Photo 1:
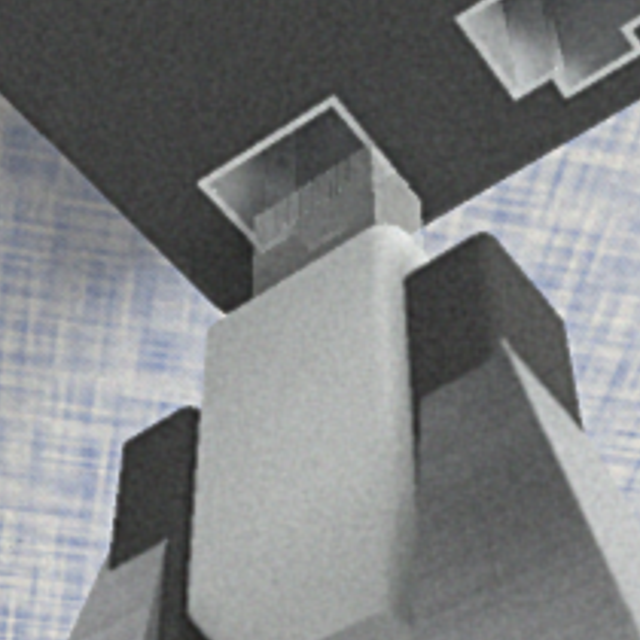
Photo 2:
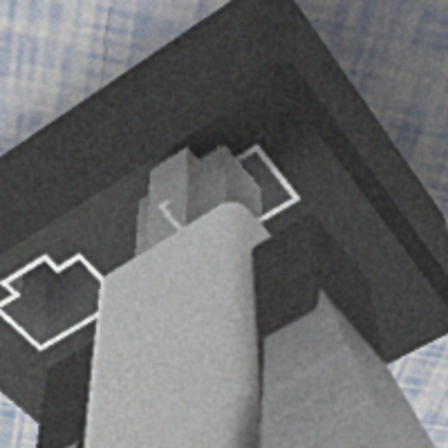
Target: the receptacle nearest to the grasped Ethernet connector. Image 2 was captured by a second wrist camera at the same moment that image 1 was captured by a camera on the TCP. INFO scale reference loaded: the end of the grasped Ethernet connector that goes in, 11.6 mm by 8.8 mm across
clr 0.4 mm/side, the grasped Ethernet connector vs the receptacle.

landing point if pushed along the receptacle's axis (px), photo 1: [336, 197]
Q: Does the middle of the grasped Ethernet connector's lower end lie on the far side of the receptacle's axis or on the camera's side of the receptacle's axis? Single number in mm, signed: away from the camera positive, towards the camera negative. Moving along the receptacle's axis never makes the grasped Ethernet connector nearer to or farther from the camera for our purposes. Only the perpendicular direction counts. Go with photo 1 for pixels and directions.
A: 2.0
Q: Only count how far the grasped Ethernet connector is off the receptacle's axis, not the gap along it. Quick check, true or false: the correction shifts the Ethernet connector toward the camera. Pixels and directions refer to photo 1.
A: True
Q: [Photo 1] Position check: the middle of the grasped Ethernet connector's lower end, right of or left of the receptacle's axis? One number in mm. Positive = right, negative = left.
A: 3.2
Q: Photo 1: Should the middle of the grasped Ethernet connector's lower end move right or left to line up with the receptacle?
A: left
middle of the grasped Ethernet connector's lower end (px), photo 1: [337, 206]
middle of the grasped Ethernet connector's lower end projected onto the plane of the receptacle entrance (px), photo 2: [199, 186]
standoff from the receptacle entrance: 1.2 mm
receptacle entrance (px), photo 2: [228, 202]
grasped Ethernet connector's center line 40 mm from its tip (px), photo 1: [347, 576]
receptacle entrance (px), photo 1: [296, 177]
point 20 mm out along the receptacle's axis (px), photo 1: [296, 336]
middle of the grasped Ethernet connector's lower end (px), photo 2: [199, 192]
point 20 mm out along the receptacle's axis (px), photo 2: [232, 317]
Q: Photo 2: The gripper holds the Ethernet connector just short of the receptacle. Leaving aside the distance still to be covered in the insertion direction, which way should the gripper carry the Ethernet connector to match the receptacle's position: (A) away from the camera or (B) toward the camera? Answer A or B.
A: A
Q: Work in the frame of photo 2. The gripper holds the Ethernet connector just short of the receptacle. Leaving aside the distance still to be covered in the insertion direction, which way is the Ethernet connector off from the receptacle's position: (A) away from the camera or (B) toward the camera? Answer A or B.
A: B
